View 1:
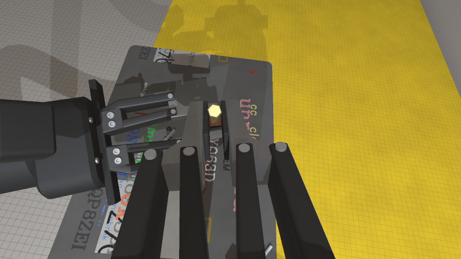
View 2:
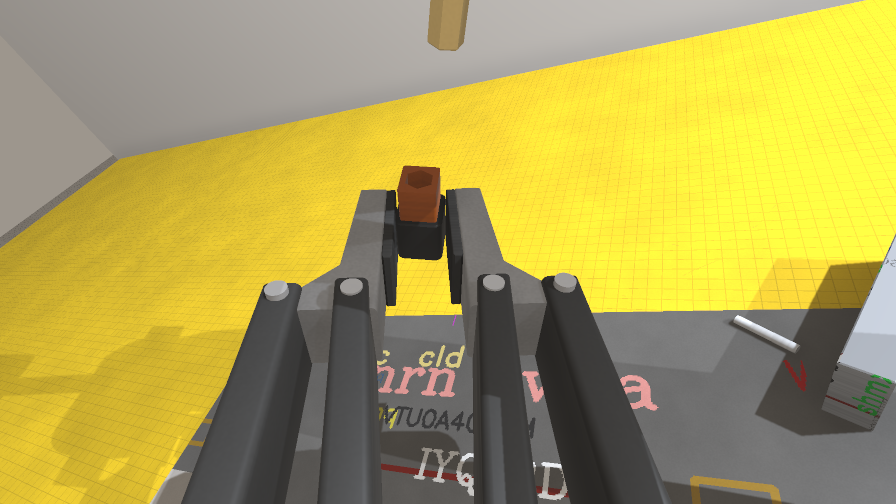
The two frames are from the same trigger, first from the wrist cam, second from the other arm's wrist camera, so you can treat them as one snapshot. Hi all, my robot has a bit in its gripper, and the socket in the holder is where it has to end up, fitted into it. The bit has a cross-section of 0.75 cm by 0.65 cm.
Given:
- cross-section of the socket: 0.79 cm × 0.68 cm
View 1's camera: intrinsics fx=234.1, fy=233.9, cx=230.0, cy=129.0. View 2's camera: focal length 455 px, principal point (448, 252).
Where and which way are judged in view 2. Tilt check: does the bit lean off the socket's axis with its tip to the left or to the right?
left
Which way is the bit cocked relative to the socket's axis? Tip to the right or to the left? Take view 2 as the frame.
left
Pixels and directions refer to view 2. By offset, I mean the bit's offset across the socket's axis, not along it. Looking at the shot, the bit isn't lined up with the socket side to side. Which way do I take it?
Left
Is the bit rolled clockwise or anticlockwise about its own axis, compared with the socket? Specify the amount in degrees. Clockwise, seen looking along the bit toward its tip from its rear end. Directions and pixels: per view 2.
clockwise, 16 deg
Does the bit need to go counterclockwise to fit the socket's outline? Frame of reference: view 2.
Yes
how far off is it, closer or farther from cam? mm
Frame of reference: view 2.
closer, 1.2 mm
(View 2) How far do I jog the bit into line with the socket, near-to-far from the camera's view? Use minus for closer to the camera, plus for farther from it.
+1.2 mm
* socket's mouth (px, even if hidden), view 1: (215, 118)
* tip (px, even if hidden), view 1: (215, 119)
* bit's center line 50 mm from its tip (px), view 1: (214, 114)
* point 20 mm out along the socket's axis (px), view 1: (215, 114)
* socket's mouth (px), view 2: (419, 179)
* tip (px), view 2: (445, 44)
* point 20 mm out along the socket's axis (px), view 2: (415, 109)
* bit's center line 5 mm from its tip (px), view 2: (448, 18)
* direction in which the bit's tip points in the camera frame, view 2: [-0.11, 0.67, 0.74]
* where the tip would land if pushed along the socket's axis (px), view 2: (445, 181)
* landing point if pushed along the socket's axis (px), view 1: (215, 126)
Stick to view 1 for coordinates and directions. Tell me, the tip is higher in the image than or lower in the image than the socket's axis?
lower
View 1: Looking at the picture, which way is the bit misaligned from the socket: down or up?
Down
